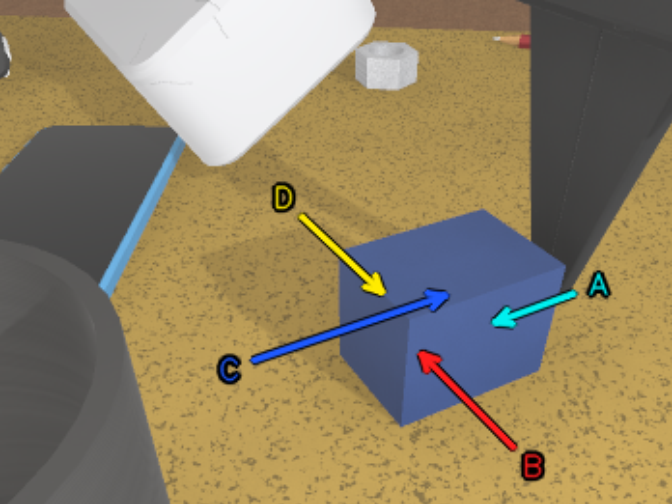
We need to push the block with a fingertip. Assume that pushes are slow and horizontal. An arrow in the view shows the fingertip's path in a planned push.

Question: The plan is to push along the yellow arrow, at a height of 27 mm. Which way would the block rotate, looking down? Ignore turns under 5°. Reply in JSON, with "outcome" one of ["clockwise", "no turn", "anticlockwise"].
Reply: {"outcome": "anticlockwise"}
